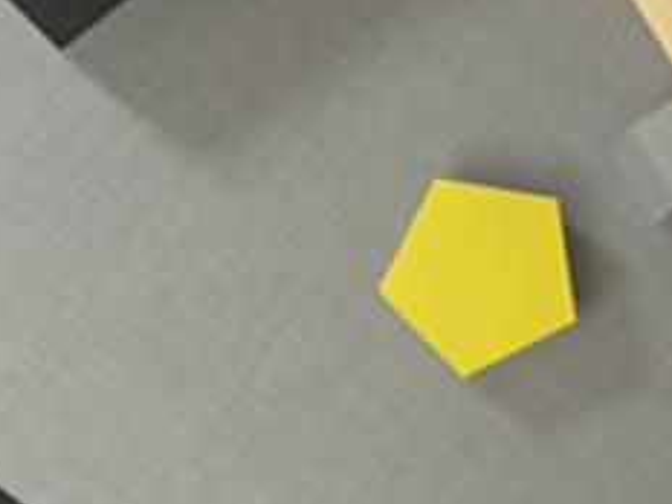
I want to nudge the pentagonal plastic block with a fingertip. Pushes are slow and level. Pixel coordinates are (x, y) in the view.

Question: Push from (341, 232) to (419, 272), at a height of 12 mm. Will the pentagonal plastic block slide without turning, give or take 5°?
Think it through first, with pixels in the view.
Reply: In the view, it goes mostly right.
The center of mass is at (481, 276).
The push's line passes below the center of mass.
Pushing right, below the center of mass, turns it counterclockwise.
Answer: No
